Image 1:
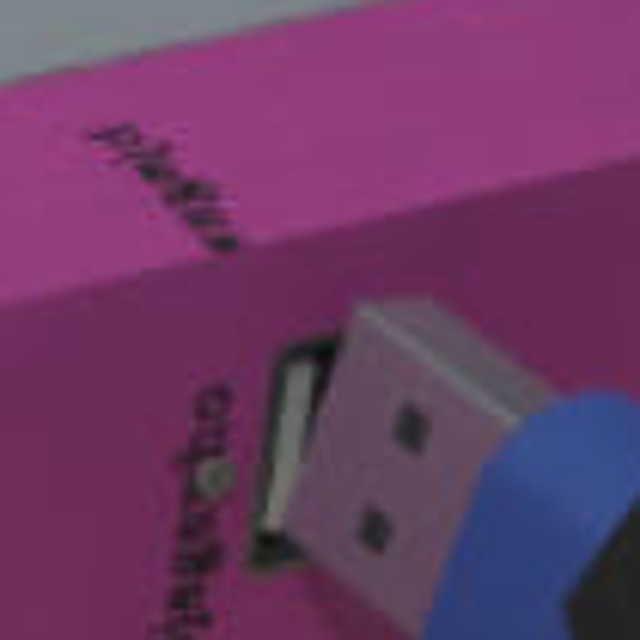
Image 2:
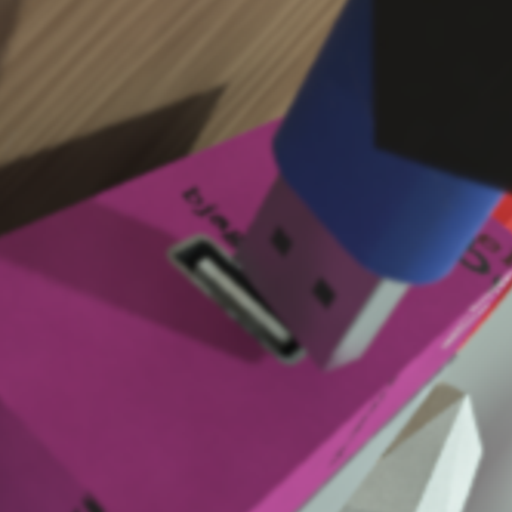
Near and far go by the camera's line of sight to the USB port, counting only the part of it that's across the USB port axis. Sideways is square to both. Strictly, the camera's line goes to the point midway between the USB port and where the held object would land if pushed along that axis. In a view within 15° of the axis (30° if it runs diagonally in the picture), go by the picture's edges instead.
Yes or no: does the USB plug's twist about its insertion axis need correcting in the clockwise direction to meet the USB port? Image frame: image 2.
No
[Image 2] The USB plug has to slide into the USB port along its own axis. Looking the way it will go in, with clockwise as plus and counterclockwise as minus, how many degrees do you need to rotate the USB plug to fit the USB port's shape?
-13°
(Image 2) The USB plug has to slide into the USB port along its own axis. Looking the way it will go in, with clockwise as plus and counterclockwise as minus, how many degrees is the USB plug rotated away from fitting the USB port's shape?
+13°
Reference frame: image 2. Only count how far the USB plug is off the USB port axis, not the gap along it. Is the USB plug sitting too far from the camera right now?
No
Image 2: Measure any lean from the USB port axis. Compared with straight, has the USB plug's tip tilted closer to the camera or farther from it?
Farther from the camera.
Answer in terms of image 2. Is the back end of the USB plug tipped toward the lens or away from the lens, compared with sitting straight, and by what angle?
Toward the lens, 8°
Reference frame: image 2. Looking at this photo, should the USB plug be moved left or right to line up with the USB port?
It should be moved left.
